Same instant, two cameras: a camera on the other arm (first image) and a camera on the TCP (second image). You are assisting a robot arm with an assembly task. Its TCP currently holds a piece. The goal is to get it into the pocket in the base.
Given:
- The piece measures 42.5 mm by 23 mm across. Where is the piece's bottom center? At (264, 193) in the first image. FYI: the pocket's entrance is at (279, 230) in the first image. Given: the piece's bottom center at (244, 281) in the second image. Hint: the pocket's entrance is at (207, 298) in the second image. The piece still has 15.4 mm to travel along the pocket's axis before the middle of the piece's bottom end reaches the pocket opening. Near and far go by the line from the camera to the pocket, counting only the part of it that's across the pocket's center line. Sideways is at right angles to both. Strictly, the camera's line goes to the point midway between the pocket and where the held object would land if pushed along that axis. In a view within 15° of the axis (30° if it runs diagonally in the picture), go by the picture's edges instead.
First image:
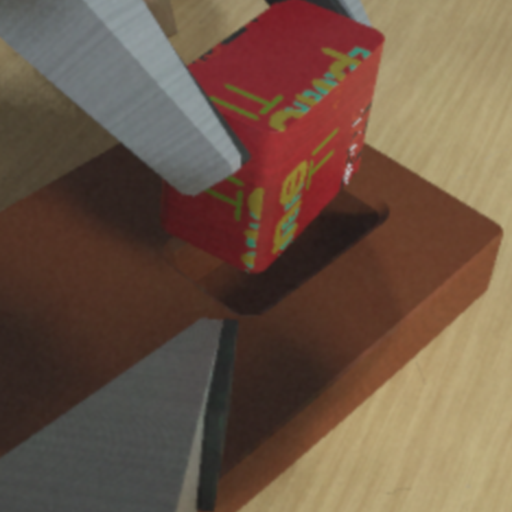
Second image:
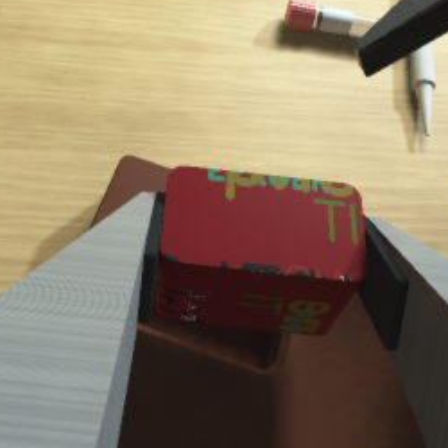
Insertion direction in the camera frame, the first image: [-0.05, 0.76, 0.65]
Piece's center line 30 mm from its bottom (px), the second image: (263, 223)
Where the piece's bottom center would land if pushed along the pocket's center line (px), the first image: (260, 248)
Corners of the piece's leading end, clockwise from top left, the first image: (152, 225), (269, 122), (364, 164), (257, 278)
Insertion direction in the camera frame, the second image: [-0.14, 0.60, 0.79]

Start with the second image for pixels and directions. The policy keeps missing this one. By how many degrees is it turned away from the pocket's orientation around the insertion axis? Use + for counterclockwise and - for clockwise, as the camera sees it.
12°

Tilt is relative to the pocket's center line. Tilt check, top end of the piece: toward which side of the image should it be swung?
Right
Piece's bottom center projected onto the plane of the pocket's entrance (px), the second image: (232, 303)
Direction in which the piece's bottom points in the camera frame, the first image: [-0.12, 0.79, 0.61]

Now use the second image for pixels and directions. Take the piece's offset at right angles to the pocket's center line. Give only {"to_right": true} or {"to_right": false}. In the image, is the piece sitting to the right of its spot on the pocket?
{"to_right": true}

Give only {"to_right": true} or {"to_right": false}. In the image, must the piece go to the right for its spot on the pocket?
{"to_right": false}
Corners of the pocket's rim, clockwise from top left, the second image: (145, 232), (294, 285), (275, 371), (114, 312)
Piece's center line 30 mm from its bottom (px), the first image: (282, 63)
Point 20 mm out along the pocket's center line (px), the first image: (284, 157)
